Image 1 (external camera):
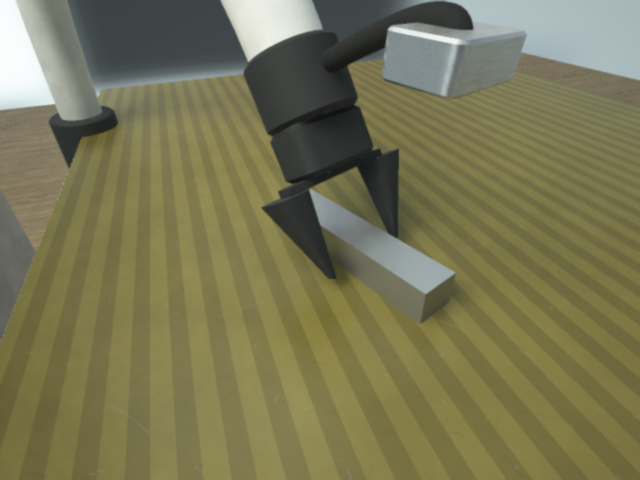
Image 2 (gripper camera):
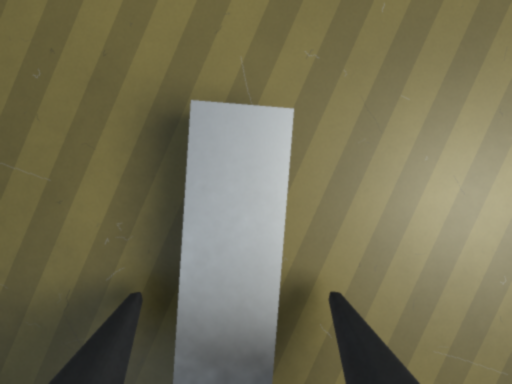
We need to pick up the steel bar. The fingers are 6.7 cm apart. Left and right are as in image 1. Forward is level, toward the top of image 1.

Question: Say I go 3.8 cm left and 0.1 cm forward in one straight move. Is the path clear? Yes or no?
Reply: No
